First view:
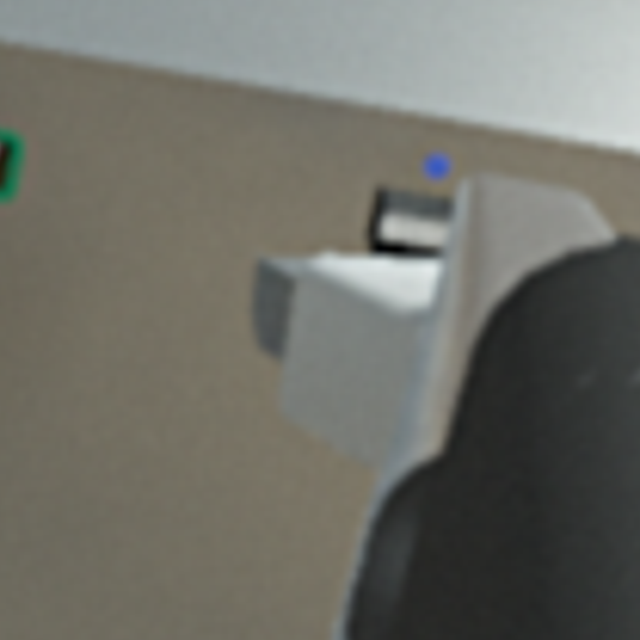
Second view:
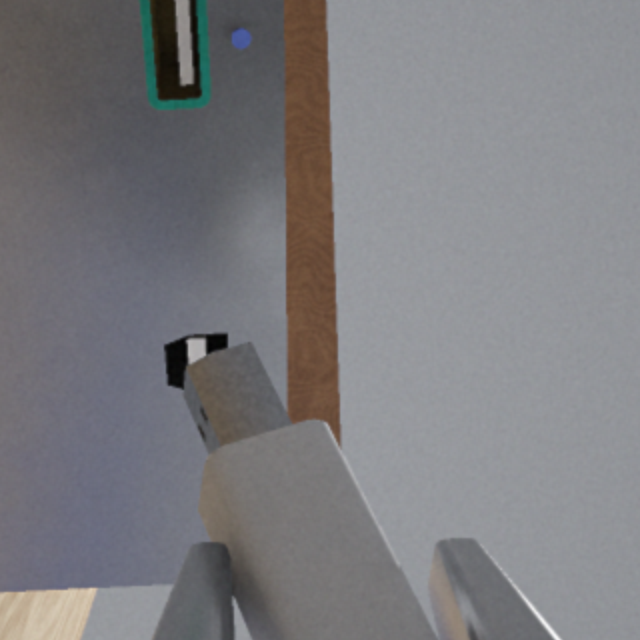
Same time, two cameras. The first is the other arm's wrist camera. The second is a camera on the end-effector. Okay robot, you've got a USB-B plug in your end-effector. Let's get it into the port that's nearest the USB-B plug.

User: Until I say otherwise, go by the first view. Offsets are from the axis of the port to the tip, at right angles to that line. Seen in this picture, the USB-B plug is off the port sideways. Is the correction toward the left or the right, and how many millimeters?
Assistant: Toward the right, 9.8 mm
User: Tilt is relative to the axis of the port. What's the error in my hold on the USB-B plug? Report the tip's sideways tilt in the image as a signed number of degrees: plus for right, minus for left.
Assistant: -27°
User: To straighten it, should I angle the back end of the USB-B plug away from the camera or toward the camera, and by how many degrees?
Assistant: Away from the camera, 17 degrees
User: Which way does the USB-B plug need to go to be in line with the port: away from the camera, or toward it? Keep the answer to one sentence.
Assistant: It needs to go away from the camera.
